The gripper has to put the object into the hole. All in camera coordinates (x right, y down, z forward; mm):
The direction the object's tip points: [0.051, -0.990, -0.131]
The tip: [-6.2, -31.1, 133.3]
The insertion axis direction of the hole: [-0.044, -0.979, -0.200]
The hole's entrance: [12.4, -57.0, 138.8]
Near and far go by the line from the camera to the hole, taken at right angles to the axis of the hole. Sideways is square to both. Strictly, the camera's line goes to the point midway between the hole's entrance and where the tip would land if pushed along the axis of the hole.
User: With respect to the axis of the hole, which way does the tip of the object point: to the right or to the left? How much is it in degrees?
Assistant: 5 degrees right
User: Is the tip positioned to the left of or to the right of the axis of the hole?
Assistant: left
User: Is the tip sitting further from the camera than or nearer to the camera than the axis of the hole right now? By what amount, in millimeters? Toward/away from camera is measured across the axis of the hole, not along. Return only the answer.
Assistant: 11.1 mm nearer
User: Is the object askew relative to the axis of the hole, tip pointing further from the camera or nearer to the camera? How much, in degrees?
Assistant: 4 degrees further
